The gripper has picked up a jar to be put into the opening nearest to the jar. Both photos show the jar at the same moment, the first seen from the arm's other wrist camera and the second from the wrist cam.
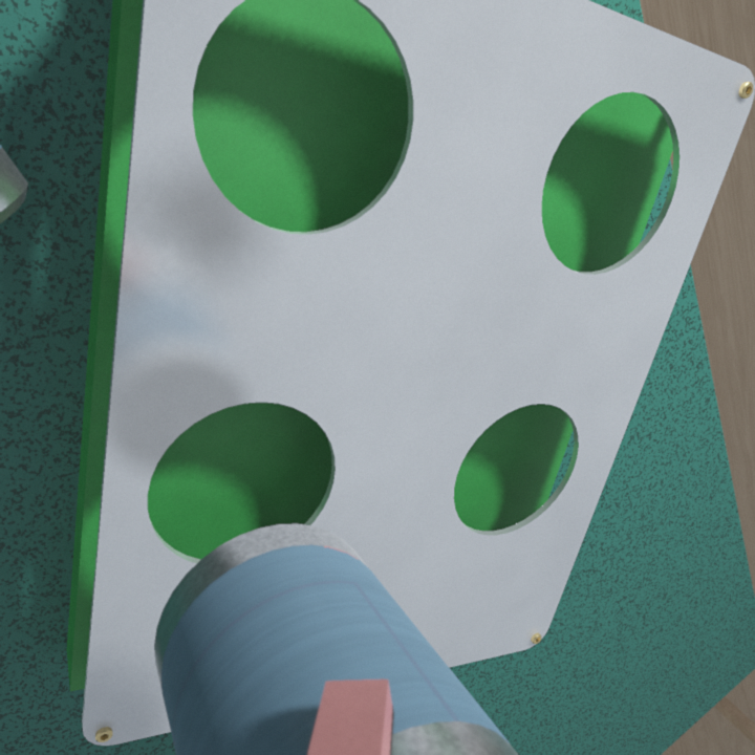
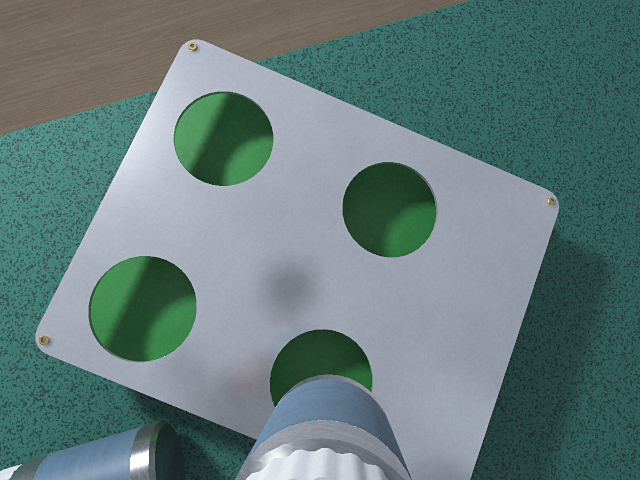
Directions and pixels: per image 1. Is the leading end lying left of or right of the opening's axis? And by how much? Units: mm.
8 mm left
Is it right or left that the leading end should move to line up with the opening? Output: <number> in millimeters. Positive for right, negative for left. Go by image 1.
8
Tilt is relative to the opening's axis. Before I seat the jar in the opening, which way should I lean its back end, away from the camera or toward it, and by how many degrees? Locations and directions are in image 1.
Away from the camera, by 7 degrees.
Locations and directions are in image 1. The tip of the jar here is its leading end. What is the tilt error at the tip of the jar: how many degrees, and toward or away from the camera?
7° away from the camera
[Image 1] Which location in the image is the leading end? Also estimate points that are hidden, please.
[266, 617]
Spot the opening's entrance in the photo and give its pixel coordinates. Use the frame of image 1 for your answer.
[247, 488]
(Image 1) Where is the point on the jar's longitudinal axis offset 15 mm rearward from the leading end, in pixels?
[291, 668]
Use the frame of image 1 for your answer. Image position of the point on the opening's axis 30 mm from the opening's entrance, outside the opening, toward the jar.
[285, 562]
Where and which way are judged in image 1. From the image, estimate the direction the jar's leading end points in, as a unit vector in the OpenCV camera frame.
[-0.44, -0.29, 0.85]
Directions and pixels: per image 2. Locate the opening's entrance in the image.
[321, 382]
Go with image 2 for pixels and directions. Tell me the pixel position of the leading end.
[329, 436]
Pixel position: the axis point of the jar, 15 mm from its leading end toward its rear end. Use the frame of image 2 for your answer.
[328, 453]
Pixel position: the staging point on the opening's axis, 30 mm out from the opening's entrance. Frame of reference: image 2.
[328, 401]
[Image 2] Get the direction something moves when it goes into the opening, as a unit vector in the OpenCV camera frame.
[-0.08, 0.12, 0.99]
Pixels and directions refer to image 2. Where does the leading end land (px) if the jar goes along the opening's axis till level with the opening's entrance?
[320, 400]
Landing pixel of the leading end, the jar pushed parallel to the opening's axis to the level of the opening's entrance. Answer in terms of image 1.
[214, 498]
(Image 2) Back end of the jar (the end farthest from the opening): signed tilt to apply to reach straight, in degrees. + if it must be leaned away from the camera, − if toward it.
3°
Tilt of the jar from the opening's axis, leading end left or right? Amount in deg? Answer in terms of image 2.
6° right
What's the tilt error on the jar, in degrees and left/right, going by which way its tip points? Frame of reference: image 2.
6° right
